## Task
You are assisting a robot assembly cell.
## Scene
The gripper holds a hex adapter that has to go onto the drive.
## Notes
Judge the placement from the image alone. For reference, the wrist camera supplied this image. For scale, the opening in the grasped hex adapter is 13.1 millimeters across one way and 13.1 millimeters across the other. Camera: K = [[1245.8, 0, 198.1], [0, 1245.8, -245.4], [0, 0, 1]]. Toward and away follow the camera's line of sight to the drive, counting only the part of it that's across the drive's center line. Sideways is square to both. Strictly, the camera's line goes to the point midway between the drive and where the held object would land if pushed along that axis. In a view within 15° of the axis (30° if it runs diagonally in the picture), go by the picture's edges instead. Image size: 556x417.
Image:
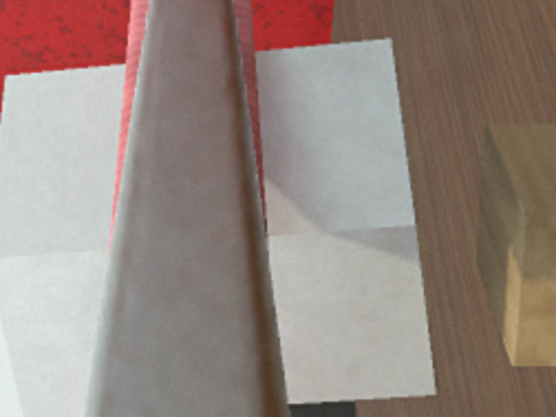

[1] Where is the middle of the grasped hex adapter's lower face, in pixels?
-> (414, 198)
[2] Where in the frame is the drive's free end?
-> (498, 239)
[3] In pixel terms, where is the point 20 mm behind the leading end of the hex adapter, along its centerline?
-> (165, 219)
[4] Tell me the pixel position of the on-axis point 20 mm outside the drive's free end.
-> (232, 236)
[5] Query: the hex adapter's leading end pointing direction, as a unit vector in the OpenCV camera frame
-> [0.99, -0.12, -0.12]
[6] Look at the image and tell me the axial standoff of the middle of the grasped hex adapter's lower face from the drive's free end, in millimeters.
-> 5.5
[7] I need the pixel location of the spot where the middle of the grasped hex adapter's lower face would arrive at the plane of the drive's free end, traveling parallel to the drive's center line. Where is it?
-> (484, 199)
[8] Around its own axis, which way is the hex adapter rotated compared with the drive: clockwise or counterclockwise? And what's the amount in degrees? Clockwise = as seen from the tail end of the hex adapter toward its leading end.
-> 34° clockwise
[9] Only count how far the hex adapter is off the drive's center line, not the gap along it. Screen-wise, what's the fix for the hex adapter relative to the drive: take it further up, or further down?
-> Take it further down on the screen.
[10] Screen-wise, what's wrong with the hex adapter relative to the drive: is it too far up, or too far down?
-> It's too far up on the screen.
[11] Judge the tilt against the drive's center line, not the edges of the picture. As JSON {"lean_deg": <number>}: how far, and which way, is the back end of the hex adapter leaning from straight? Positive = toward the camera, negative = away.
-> {"lean_deg": -9}
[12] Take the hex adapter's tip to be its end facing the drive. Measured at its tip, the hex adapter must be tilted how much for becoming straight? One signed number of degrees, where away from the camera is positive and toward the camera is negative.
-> +9°
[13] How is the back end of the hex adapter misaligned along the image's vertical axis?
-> Tilted down
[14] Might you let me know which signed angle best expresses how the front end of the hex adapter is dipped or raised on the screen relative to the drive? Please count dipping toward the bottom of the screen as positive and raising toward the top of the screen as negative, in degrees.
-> -5°
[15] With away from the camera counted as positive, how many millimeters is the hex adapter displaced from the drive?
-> 4.0 mm
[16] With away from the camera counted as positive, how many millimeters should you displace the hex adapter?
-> -4.0 mm
